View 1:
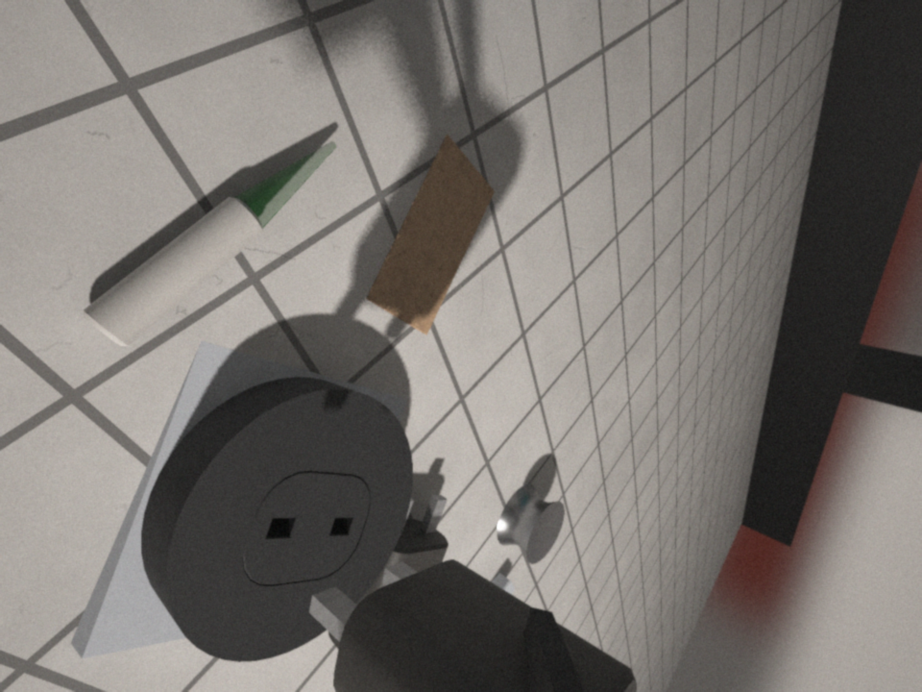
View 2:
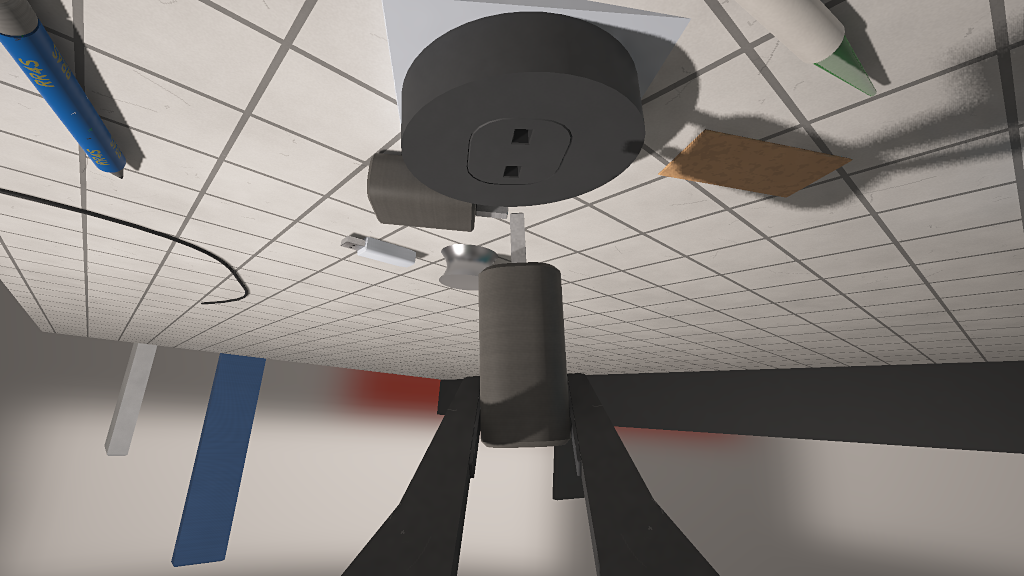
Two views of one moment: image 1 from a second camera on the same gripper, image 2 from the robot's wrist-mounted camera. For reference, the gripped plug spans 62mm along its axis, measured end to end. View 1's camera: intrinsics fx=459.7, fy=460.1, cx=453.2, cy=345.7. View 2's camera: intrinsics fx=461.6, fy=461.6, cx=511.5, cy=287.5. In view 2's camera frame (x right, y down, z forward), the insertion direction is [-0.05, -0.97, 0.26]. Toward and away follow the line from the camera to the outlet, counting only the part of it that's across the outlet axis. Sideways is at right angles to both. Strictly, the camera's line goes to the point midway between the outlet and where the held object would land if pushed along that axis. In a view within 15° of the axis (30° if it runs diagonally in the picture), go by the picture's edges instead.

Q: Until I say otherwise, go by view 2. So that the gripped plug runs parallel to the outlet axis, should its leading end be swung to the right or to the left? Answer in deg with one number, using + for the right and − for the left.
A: -1
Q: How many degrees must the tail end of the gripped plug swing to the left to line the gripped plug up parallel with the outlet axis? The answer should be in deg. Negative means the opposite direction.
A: -1
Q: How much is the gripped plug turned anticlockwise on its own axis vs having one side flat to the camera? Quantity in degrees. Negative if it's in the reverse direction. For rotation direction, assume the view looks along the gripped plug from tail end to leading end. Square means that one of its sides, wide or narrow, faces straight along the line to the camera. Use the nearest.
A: 1
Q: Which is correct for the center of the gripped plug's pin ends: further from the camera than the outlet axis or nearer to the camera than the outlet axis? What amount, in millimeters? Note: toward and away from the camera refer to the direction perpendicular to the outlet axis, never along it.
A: 5.8 mm nearer
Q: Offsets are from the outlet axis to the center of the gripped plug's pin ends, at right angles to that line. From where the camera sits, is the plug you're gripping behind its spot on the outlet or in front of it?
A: In front
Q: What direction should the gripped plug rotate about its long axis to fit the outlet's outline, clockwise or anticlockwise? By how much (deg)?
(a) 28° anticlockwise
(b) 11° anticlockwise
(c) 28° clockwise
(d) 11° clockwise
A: d
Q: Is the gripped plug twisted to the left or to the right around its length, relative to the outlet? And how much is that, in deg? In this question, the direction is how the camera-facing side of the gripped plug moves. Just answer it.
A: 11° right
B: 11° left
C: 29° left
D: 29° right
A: B
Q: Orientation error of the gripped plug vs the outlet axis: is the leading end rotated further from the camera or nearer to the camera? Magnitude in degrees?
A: 0°
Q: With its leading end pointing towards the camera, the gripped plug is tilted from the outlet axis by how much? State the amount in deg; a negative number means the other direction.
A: 0
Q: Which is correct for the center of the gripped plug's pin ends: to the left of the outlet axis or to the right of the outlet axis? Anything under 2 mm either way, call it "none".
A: none
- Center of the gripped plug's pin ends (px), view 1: (358, 583)
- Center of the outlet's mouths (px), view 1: (314, 527)
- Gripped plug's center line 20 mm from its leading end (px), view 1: (414, 628)
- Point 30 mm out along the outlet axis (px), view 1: (378, 573)
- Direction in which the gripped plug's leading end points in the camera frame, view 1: [-0.75, -0.17, 0.63]
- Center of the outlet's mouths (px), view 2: (517, 155)
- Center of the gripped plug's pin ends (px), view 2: (518, 230)
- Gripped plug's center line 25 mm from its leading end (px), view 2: (521, 309)
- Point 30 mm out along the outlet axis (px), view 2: (522, 238)
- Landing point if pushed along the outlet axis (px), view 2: (513, 146)
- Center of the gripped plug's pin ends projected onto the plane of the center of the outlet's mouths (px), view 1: (296, 534)
